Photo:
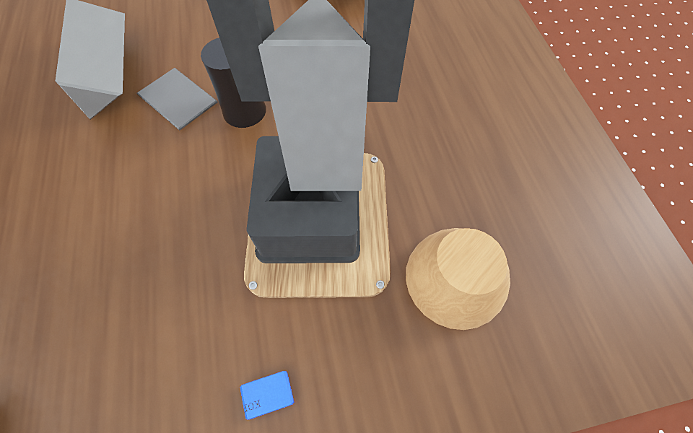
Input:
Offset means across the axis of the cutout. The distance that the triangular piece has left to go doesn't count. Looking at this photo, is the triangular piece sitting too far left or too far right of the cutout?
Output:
It's sitting too far right.

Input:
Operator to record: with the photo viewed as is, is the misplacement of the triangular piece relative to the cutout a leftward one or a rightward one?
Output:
Rightward

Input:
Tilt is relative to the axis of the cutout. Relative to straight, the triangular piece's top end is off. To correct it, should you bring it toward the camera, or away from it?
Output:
toward

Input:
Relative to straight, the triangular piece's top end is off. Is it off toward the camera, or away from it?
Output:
away

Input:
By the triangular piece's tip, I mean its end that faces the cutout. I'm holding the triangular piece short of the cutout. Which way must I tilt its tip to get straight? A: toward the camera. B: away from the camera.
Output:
B
